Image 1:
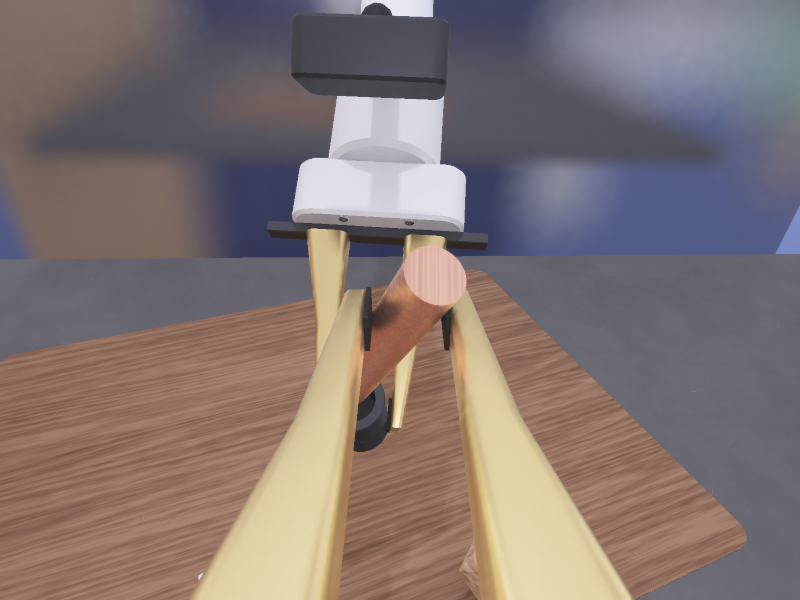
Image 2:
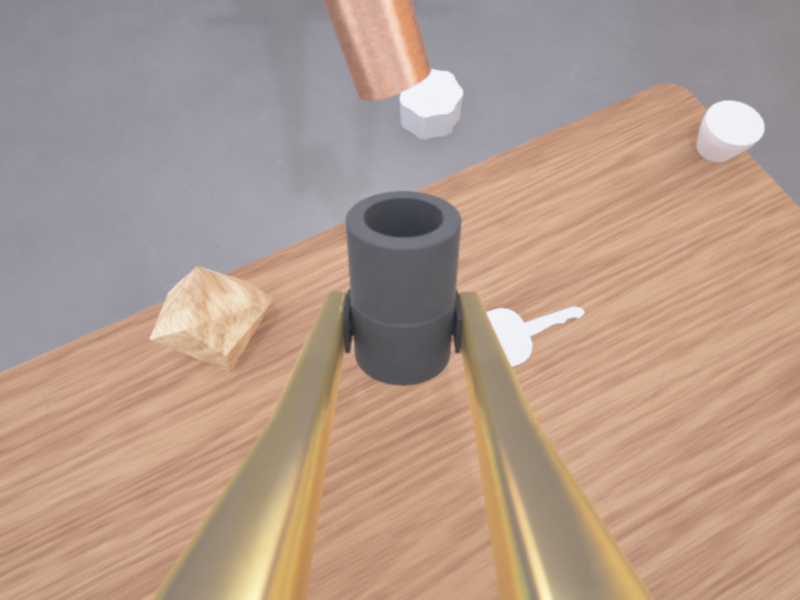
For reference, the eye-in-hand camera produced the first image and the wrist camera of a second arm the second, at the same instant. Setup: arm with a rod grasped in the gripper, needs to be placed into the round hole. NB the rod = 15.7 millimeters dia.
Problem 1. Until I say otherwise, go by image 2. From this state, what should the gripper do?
Swing the rod's back end 18° right, pivoting on its leading end. Move the rod 2 mm right and 3 mm to the near side. Then slide it straight in.
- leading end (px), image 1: (350, 383)
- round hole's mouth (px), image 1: (353, 399)
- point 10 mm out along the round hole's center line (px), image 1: (351, 392)
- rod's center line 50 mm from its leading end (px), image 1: (388, 335)
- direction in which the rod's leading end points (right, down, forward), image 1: [-0.30, 0.42, 0.86]
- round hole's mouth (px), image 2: (403, 216)
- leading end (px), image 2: (394, 82)
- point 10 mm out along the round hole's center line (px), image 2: (403, 176)
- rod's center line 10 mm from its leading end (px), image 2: (378, 31)
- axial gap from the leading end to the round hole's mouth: 29 mm
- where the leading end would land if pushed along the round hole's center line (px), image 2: (395, 211)
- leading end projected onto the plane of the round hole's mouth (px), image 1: (357, 405)
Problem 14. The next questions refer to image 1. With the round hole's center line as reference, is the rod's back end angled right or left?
right
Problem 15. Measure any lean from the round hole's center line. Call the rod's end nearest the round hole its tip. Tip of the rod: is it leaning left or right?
Left.
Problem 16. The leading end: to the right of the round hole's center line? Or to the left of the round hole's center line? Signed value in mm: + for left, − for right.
-1
